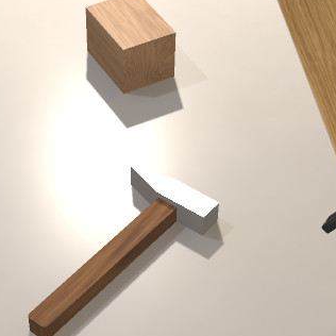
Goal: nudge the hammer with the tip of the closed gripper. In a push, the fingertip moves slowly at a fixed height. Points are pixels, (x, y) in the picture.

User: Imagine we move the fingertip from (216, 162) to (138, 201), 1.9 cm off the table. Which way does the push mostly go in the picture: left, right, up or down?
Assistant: left

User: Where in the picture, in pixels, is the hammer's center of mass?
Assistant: (169, 208)

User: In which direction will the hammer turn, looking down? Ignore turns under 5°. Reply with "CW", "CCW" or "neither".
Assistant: CCW
